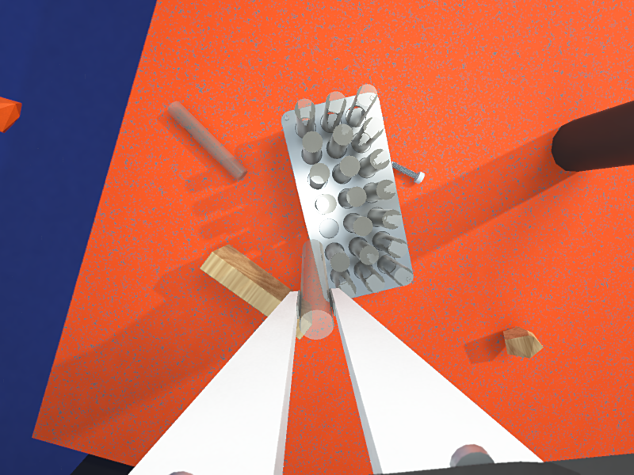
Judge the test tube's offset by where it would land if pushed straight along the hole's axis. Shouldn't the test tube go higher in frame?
Yes

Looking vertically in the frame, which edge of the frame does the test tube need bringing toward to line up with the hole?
The top edge

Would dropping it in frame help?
No

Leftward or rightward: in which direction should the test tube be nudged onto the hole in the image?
Rightward

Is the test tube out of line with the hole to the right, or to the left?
left

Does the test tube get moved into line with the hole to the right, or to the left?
right

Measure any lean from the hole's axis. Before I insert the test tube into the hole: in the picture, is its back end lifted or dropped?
Dropped
